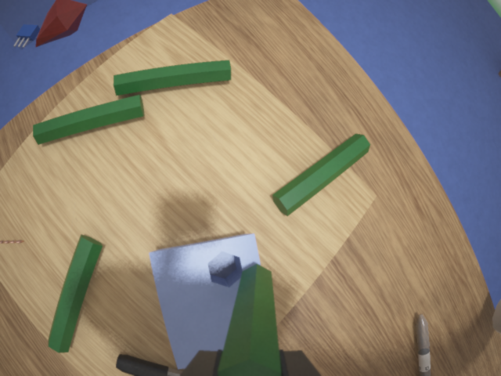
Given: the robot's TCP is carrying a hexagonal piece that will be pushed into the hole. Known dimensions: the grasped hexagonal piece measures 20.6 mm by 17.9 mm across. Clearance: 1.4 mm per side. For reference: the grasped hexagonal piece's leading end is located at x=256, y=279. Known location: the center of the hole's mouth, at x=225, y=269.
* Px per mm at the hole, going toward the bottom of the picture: 1.6
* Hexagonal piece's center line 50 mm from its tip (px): x=254, y=315
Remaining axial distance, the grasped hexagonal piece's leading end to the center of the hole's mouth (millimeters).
Unclear from nearly end-on: about 0 to 10 mm. A side view would help.
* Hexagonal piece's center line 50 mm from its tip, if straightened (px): x=279, y=296
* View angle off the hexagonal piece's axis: 19 degrees
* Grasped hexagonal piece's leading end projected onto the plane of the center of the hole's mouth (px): x=254, y=277
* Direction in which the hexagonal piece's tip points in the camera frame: [0.04, -0.01, 1.00]
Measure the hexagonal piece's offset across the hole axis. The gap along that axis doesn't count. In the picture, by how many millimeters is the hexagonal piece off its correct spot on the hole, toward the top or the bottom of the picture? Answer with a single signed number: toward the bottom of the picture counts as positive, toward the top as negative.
+5.6 mm
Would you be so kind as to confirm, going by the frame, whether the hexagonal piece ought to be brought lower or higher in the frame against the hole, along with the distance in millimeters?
Higher, 5.6 mm
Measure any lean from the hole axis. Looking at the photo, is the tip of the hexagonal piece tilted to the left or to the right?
To the right.
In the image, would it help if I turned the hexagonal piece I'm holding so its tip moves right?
No
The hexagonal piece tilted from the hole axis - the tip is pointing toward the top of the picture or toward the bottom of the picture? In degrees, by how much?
Up, 10 degrees
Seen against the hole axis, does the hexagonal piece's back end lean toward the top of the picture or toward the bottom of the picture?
Down
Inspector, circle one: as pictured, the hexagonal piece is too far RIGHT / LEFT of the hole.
Right
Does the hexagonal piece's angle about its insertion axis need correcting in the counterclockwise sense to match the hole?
Yes.
